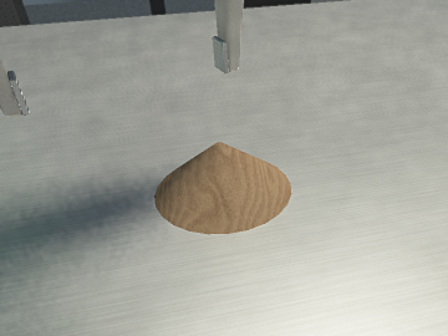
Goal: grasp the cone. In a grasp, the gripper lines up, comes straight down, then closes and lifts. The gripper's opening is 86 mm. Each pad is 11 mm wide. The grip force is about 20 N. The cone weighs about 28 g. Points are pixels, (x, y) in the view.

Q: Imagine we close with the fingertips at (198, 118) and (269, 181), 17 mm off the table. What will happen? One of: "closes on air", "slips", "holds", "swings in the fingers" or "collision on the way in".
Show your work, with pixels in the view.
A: Way in: clear.
The fingers overlap it by 7 mm from their tips.
They meet a corner or a slope.
That's too steep for friction to hold.
Answer: slips
